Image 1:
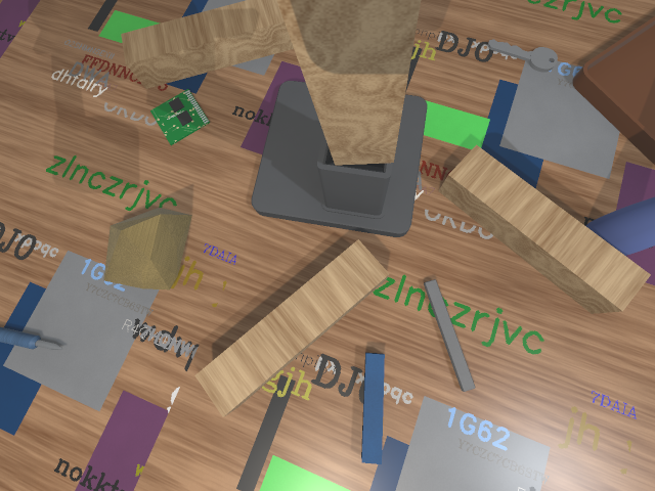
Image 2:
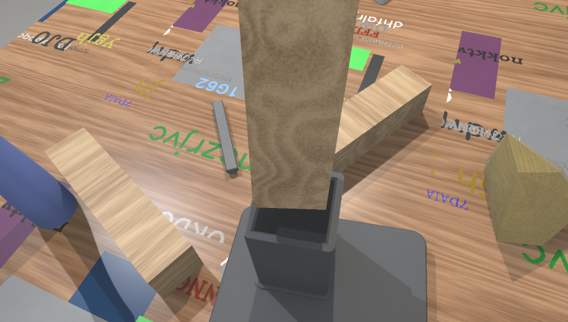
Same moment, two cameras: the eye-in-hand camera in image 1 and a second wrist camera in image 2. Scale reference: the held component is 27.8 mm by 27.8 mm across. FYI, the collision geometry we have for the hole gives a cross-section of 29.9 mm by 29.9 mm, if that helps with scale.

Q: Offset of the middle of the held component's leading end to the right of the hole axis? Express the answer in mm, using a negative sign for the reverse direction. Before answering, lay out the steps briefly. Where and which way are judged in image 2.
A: Tip at (290, 180), hole at (295, 203)
Gap along the axis ≈ 11.4 mm
Pushed straight in, it lands at (291, 194)
Its miss has a component of 3.9 px to the left
Scale that way ≈ 2.33 px/mm
Offset = 3.9 / 2.33 = 1.7 mm
Final answer: -1.7

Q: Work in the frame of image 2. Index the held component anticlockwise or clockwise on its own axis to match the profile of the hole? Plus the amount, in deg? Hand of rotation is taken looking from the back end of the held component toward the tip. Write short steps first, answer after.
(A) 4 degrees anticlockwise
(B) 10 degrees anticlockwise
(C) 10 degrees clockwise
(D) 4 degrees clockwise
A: Across its tip, its midline runs from (256, 179) to (324, 181)
Matched to the hole, that would run from (257, 175) to (324, 186)
So it's rolled about 10° anticlockwise
Final answer: C

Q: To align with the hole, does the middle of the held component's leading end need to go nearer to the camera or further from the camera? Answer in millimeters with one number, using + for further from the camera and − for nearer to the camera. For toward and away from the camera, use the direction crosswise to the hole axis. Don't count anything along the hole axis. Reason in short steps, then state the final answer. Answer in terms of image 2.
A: Image 2: tip at (290, 180), hole at (295, 203)
Image 1: tip at (363, 135), hole at (358, 140)
Let g be the gap along the axis, d the offset away from image 2's camera, and s the offset to the right in image 2
s ≈ -1.7 mm
In image 2 it looks 9.2 mm out along the axis: 0.48 g + 0.88 d + 0.01 s = 9.2
In image 1 it looks 2.0 mm out along the axis: 0.49 g - 0.87 d - 0.1 s = 2.0
Solving: g = 11.3 mm, d = 4.3 mm
Final answer: -4.3

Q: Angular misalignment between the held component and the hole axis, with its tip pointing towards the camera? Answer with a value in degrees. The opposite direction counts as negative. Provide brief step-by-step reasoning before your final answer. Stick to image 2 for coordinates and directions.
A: If it were straight, the held component would be seen about 32° from end-on
It's seen about 41° from end-on
Its back end leans 41 - 32 = 9° further from the camera, so its tip points nearer to the camera
Final answer: 9
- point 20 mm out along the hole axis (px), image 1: (359, 118)
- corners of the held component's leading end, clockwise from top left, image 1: (334, 109), (392, 106), (393, 162), (335, 165)
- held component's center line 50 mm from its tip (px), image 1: (359, 81)
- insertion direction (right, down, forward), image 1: [0.06, 0.26, 0.97]
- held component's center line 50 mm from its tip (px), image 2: (294, 75)
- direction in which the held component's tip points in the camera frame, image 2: [-0.02, 0.69, 0.72]
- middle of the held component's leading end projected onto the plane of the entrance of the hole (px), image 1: (362, 147)
